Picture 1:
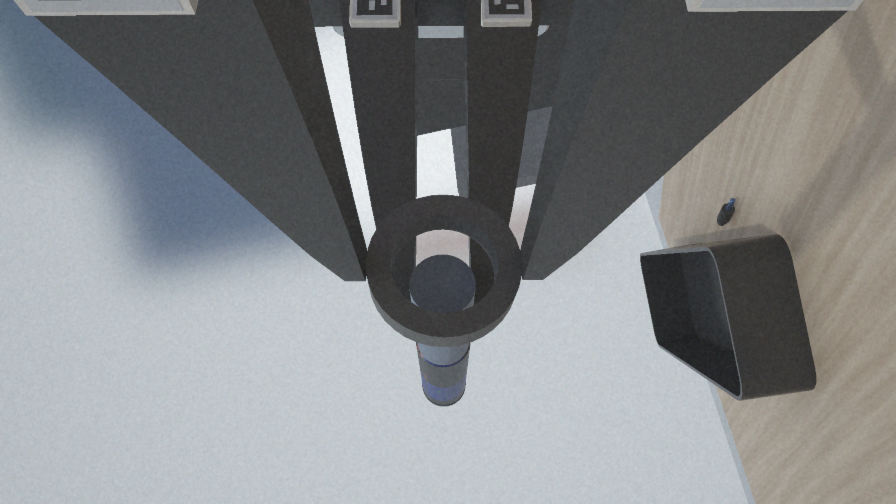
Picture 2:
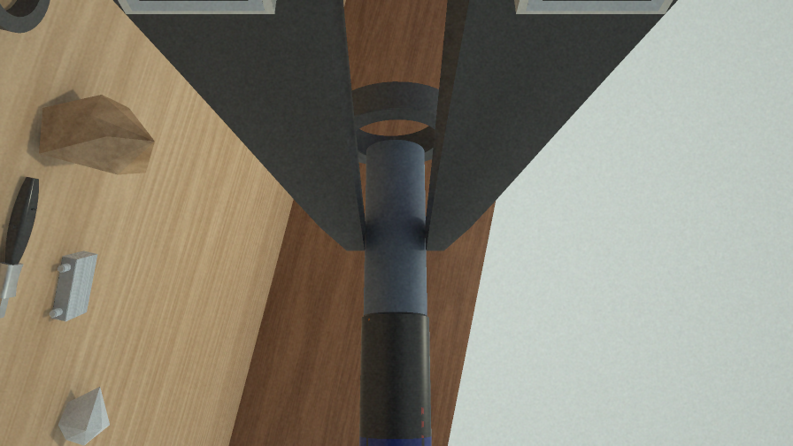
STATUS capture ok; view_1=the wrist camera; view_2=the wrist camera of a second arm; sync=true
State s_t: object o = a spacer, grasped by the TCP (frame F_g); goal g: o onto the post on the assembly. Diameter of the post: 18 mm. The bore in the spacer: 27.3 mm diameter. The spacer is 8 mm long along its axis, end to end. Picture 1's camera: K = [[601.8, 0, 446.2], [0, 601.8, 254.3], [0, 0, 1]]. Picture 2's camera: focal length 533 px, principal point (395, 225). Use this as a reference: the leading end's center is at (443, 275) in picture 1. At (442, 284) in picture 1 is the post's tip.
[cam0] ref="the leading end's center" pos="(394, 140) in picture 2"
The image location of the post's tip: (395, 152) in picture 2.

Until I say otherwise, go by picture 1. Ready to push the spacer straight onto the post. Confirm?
Not yet. Tilt the spacer's tail end 2 degrees left, pivoting on its leading end. Then guide it straight on.
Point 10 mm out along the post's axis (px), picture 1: (442, 269)
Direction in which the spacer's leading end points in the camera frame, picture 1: [-0.04, 0.43, 0.90]
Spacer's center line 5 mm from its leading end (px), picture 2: (394, 126)
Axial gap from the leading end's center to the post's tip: 3 mm
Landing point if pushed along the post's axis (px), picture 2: (394, 150)
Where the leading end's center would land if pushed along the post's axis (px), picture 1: (443, 279)
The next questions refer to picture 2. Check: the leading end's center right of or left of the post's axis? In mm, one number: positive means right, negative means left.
0
